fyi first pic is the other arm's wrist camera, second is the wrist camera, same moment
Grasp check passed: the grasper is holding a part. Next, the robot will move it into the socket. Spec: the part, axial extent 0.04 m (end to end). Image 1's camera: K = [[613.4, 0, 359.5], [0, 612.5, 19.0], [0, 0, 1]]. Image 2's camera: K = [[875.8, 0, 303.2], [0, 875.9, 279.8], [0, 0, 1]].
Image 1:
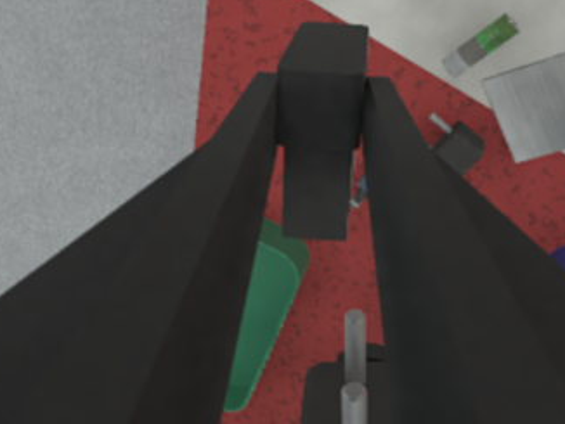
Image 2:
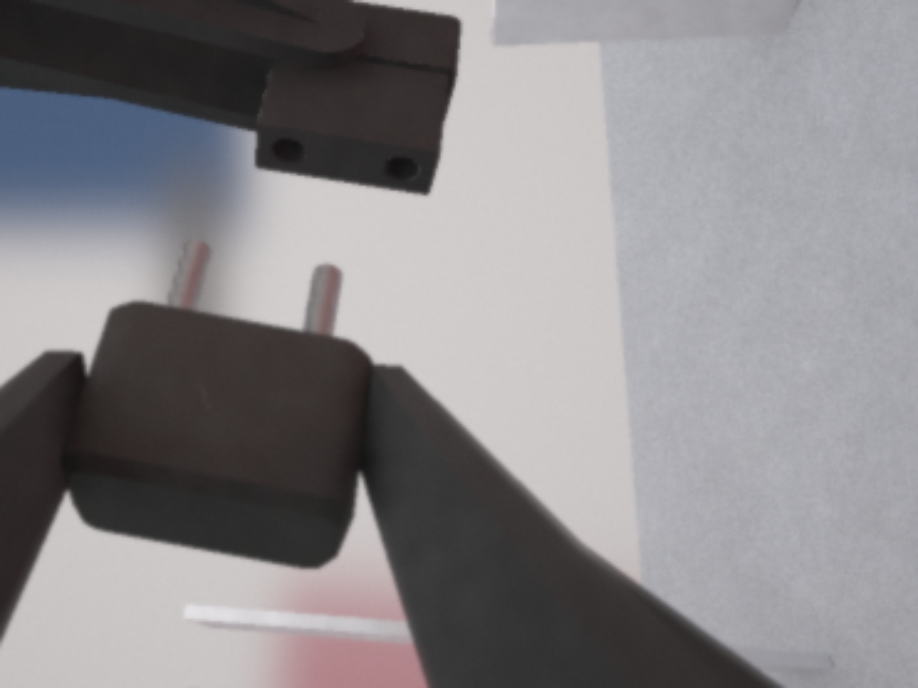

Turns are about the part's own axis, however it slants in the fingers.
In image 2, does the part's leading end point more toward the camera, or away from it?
away

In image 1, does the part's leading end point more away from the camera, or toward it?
toward

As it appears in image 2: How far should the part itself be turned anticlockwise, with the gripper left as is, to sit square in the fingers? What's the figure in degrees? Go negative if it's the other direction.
0.2
